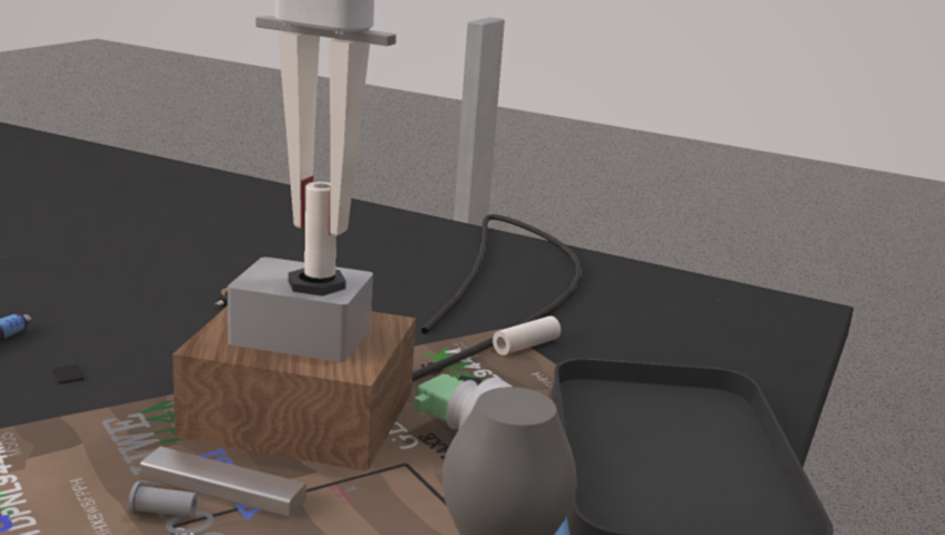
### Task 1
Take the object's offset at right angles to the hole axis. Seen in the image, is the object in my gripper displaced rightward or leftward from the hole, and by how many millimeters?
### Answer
Rightward, 1.8 mm

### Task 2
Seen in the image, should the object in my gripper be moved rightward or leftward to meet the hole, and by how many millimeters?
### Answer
Leftward, 1.8 mm
